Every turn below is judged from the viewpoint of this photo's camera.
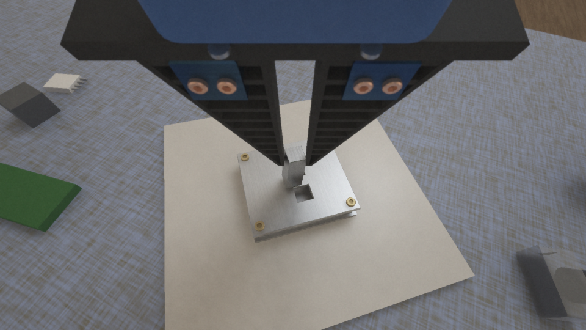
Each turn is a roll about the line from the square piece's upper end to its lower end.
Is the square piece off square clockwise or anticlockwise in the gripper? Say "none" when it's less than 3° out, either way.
Anticlockwise
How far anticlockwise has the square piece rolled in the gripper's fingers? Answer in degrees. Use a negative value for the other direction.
+17
